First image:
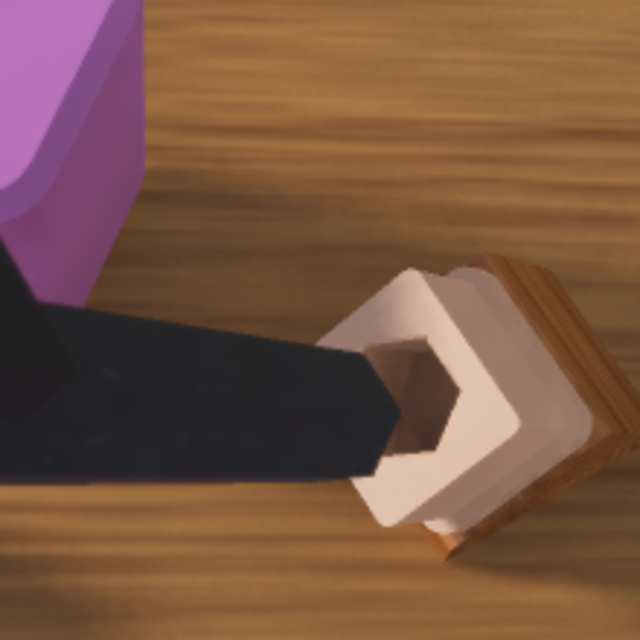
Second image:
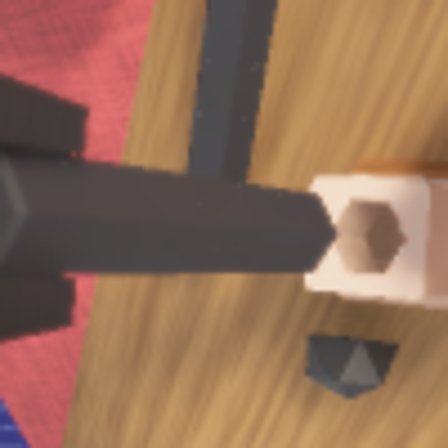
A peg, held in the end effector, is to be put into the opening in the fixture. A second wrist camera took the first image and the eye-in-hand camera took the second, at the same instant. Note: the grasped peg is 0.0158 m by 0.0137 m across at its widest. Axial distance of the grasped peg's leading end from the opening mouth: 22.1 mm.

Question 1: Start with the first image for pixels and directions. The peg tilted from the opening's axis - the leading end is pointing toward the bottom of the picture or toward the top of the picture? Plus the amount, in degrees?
1.5° down
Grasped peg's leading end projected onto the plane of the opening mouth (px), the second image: x=349, y=236
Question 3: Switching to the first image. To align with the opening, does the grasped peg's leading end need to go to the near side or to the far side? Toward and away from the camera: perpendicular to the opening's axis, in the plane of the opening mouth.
Far side
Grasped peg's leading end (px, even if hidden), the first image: x=339, y=418
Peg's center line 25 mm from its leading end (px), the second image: x=230, y=227
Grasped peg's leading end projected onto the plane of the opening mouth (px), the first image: x=415, y=419
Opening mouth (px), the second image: x=366, y=236
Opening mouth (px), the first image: x=398, y=398
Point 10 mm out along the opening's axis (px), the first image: x=366, y=396
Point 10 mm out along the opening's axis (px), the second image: x=345, y=234
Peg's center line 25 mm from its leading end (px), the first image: x=230, y=410
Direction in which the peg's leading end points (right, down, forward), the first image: [0.41, 0.04, 0.91]
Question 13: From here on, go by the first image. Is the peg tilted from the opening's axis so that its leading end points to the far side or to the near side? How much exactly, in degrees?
0.4° to the near side
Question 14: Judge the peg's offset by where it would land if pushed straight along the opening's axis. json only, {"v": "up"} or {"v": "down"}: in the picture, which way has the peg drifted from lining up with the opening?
{"v": "down"}
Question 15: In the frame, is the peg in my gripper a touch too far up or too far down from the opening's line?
down
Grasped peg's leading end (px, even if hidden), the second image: x=299, y=232
